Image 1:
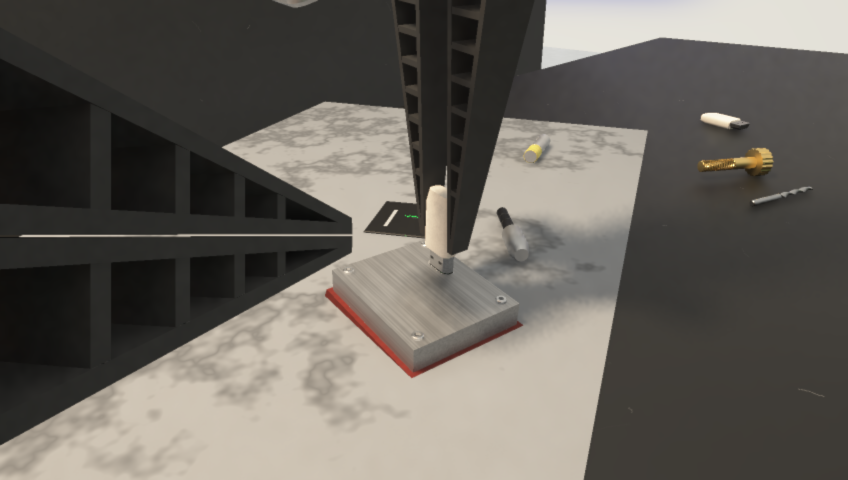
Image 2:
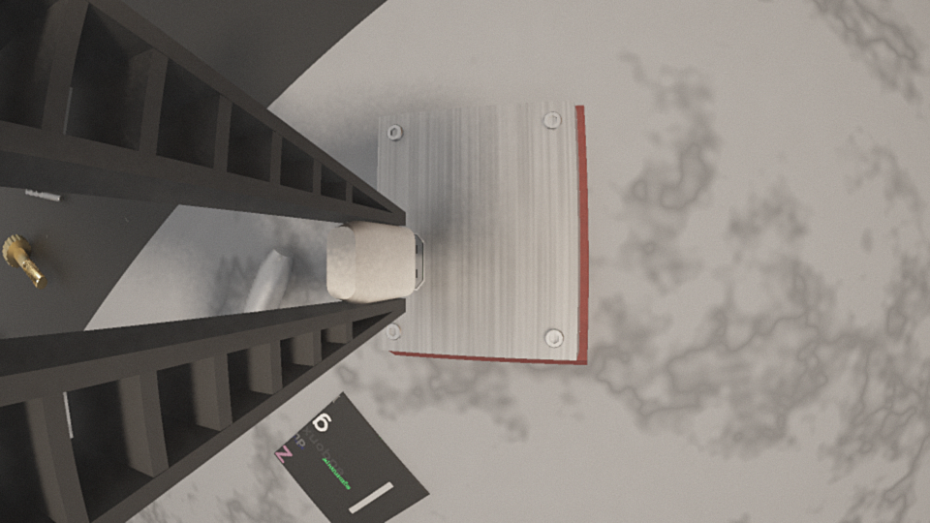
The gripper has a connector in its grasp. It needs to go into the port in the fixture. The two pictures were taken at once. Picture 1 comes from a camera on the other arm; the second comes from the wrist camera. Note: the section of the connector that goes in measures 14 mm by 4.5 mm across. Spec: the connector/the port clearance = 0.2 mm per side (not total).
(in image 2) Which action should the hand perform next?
It's lined up and straight, so guide it straight in.
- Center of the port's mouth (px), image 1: (439, 267)
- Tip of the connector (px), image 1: (439, 266)
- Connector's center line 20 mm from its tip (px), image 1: (441, 228)
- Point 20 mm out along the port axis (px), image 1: (441, 228)
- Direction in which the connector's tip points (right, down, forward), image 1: [-0.03, 0.87, 0.49]
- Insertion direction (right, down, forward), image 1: [-0.03, 0.87, 0.49]
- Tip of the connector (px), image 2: (414, 261)
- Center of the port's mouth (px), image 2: (414, 261)
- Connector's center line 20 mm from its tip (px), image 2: (381, 262)
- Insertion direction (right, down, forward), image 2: [0.28, 0.00, 0.96]
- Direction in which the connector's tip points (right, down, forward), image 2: [0.28, -0.01, 0.96]
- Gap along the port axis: 0.02 cm
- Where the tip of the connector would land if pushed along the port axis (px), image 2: (415, 261)
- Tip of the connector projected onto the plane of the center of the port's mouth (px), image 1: (439, 267)
